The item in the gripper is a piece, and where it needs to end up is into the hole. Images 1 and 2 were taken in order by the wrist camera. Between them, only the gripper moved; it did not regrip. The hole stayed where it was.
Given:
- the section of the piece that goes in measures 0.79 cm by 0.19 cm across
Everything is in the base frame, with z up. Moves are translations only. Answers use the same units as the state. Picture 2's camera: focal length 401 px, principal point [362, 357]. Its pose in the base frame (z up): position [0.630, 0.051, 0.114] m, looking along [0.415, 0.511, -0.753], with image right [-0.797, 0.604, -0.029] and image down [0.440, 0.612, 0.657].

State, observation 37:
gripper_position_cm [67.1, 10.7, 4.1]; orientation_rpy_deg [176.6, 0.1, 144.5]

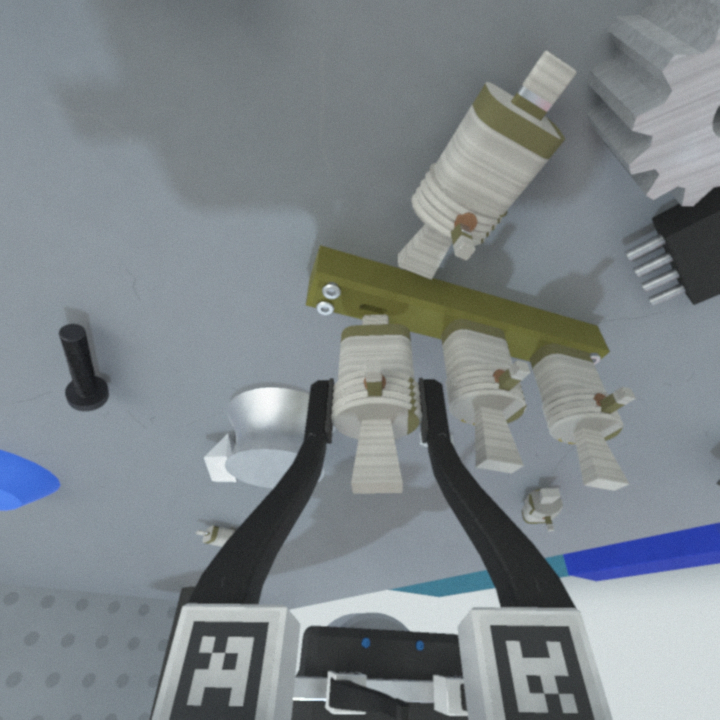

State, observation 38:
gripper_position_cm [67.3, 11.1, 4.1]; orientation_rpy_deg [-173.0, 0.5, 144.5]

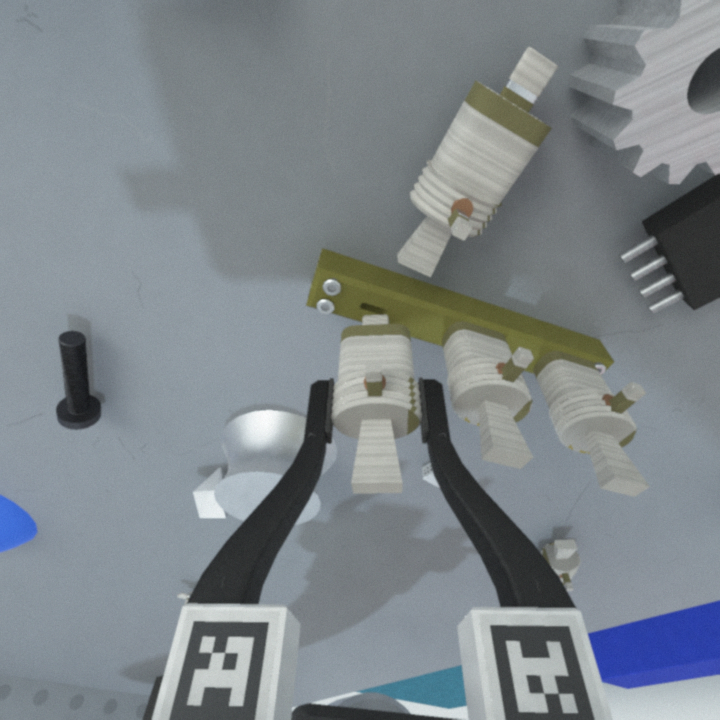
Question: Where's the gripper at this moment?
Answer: [67.3, 11.1, 4.1]
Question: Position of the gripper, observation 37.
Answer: [67.1, 10.7, 4.1]
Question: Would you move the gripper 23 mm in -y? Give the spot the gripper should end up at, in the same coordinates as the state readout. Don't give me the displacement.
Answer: [67.3, 8.8, 4.1]
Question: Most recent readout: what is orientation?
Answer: [-173.0, 0.5, 144.5]
